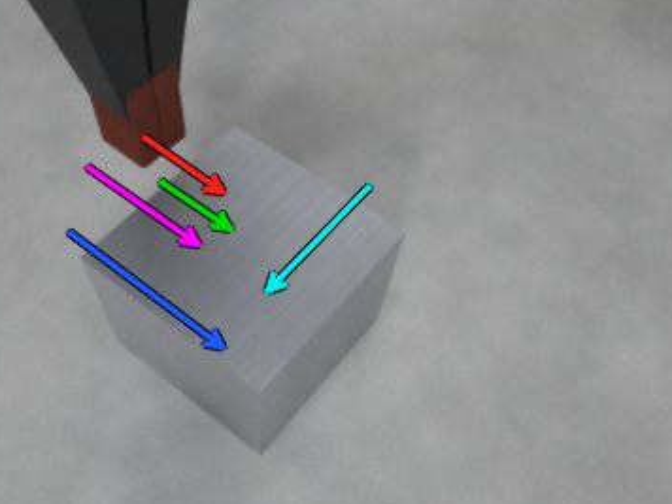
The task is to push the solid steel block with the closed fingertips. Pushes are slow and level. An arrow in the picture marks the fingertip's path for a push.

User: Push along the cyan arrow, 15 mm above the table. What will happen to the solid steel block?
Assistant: It slides along with almost no turn.
